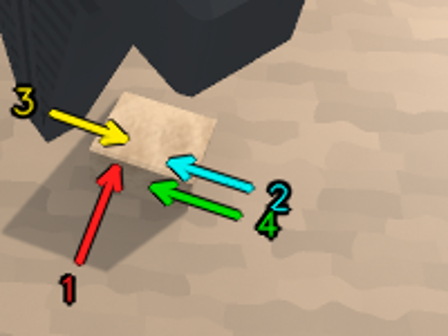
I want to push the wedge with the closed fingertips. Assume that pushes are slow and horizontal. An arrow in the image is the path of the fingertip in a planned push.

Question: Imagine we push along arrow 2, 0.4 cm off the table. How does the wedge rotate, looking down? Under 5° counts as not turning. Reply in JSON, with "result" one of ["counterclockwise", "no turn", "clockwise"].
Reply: {"result": "no turn"}
